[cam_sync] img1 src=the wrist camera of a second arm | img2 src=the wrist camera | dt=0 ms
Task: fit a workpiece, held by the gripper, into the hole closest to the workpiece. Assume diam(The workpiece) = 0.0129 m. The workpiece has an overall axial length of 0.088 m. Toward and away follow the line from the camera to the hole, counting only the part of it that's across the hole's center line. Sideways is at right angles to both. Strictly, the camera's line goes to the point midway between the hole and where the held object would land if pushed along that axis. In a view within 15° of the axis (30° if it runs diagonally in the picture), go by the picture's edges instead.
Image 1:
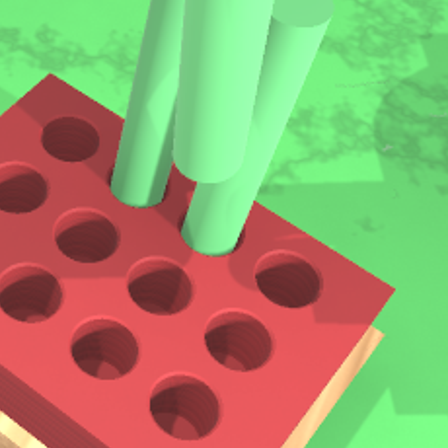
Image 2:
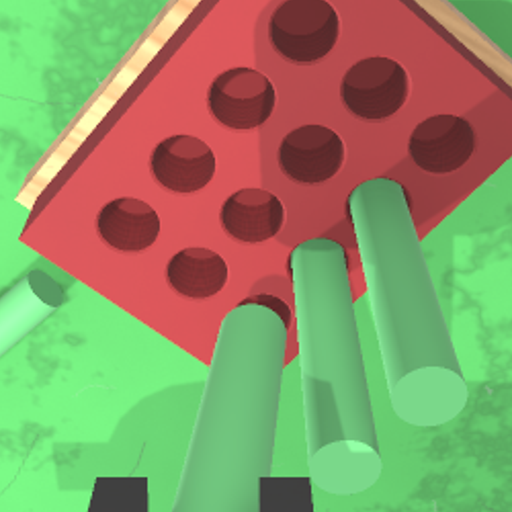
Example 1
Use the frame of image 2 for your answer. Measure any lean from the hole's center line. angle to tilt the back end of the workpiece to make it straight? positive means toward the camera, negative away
-9°
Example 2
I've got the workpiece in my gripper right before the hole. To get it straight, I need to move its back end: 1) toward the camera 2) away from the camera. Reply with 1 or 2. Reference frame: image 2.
2
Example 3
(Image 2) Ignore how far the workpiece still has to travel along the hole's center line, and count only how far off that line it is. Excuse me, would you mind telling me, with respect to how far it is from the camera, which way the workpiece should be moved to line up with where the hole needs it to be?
Nearer the camera
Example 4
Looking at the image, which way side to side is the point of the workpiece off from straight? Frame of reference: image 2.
Right
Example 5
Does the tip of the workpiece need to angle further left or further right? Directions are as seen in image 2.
Further left
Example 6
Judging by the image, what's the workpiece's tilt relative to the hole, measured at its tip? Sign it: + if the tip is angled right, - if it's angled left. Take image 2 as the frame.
5°
